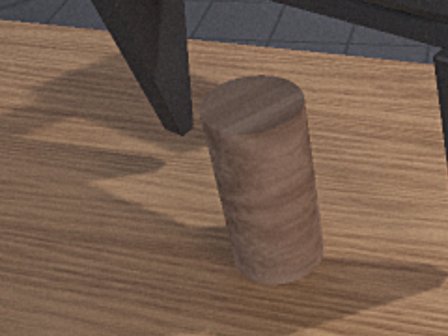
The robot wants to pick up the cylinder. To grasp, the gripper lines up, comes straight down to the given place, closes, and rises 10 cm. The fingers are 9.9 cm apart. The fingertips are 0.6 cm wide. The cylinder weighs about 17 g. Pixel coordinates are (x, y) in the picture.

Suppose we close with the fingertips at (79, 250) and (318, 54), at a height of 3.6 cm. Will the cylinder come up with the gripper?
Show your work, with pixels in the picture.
Way in: clear.
The fingers overlap it by 1.6 cm from their tips.
They meet a corner or a slope.
That's too steep for friction to hold.
Answer: No.
